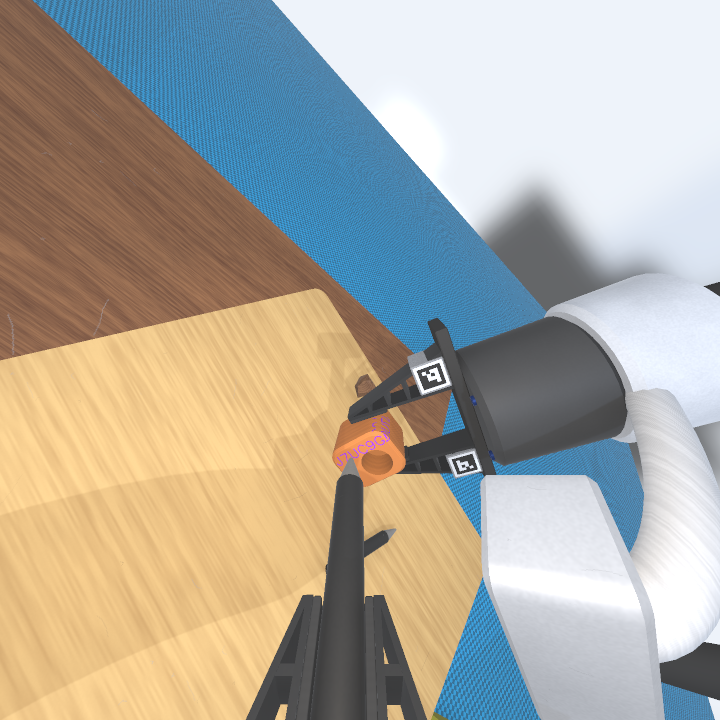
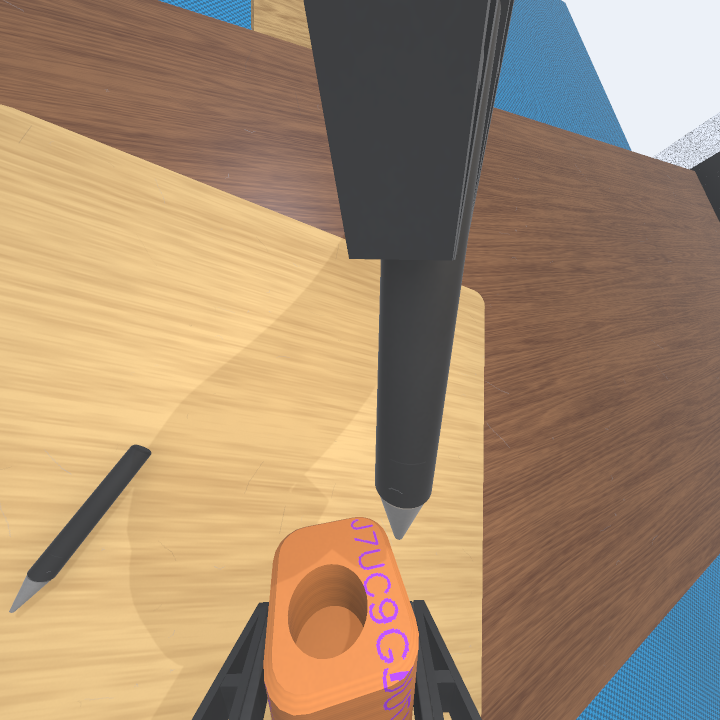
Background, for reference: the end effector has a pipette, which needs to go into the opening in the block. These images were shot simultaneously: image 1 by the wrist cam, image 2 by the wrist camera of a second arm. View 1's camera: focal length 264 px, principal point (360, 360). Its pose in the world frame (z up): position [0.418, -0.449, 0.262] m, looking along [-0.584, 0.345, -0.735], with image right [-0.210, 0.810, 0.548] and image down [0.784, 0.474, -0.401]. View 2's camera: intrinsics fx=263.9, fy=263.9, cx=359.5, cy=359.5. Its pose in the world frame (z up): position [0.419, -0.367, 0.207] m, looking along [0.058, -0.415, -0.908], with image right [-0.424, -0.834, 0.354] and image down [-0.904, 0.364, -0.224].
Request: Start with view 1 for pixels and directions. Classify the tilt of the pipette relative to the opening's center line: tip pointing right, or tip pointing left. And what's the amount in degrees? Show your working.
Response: Tip at (351, 459)
50 mm back along its center line: (345, 570)
If it were straight, that would be at (331, 574)
The difference has a component of 13.9 px right
At about 3.23 px/mm, that's 13.9 / 3.23 = 4.3 mm
Its tail end leans asin(4.3 / 50) = 5° that way, so its tip points left
Answer: 5° left

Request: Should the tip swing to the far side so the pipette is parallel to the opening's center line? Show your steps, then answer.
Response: If it were straight, the pipette would be seen about 43° from end-on
It's seen about 40° from end-on
Its tail end leans 43 - 40 = 3° to the near side, so its tip points to the far side
Answer: No

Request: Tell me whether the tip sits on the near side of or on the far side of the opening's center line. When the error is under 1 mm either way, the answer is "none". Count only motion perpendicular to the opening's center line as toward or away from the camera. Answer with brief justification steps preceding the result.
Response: View 1: tip at (351, 459), opening at (377, 462)
View 2: tip at (398, 535), opening at (328, 604)
Let g be the gap along the axis, d the offset away from view 1's camera, and s the offset to the right in view 1
s ≈ -13.4 mm
In view 1 it looks -0.7 mm out along the axis: 0.68 g + 0.73 d + 0.05 s = -0.7
In view 2 it looks 16.8 mm across the axis (right is positive): -0.78 d - 0.62 s = 16.8
Solving: g = 11.6 mm, d = -10.9 mm
Answer: Near side
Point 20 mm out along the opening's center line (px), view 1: (375, 493)
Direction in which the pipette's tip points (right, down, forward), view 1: [0.00, -0.33, 0.94]
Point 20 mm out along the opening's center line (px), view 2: (323, 534)
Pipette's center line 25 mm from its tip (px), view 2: (405, 449)
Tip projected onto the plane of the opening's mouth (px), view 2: (396, 571)
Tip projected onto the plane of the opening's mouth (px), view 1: (353, 443)
